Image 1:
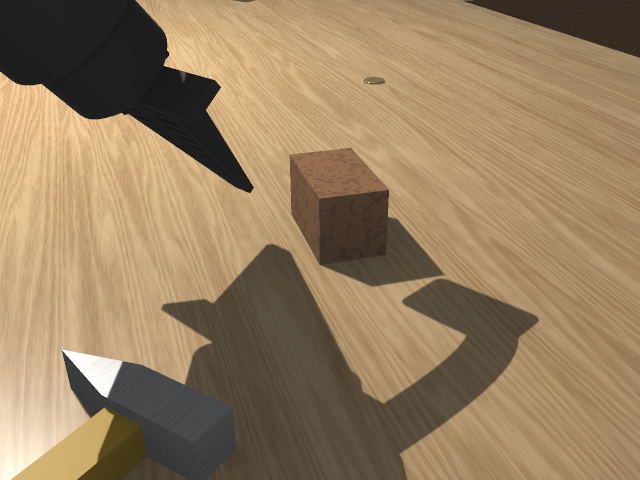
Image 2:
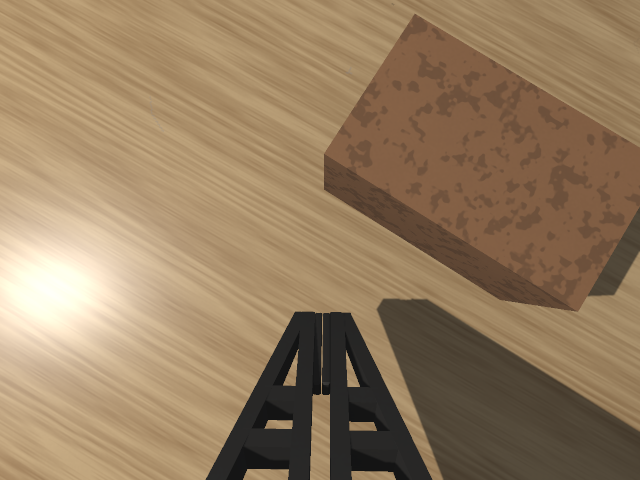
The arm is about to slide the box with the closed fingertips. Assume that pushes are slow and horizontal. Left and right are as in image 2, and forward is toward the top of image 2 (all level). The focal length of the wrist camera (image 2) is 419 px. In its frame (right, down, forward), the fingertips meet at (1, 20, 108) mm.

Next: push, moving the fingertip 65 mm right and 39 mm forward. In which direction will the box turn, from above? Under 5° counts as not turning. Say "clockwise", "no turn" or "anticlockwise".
anticlockwise
